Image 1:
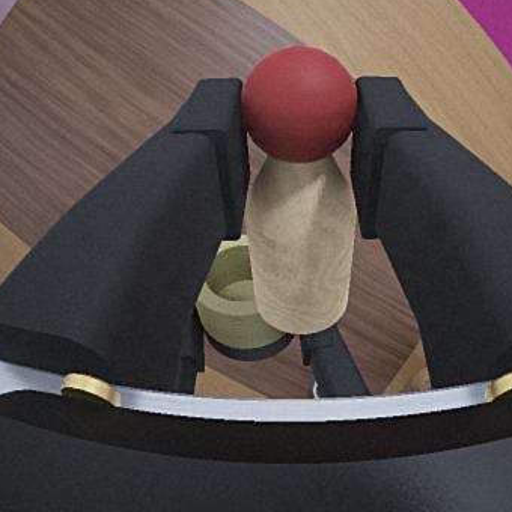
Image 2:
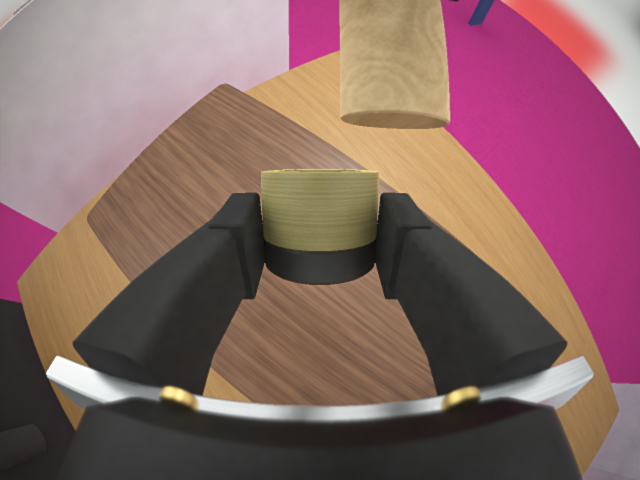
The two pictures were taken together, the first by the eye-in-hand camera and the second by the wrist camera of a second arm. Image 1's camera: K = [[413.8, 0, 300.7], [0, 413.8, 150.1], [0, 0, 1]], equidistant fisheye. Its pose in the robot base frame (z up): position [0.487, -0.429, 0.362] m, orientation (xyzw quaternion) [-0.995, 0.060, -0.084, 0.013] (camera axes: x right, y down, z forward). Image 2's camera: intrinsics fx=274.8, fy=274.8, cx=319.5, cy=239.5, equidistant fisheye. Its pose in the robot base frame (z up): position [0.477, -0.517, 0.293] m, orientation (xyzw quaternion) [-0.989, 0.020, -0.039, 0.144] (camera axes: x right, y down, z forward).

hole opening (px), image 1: (242, 271)
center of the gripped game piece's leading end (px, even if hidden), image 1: (301, 297)
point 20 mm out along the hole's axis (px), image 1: (236, 231)
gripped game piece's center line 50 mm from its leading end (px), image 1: (299, 158)
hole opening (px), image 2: (319, 170)
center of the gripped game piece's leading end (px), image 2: (395, 122)
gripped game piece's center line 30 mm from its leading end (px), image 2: (391, 19)
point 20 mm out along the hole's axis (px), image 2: (319, 112)
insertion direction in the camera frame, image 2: [0.00, 0.96, 0.28]
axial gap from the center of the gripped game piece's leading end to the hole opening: 14 mm
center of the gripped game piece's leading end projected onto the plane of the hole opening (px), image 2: (394, 174)
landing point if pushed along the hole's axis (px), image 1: (301, 322)
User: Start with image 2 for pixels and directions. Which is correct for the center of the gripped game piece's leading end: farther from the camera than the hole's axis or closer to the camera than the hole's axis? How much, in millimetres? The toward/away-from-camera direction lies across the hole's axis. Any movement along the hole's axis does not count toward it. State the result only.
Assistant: closer, 23 mm
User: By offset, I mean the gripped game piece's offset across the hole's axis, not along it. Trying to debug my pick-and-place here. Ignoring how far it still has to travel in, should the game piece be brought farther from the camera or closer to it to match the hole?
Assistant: Farther
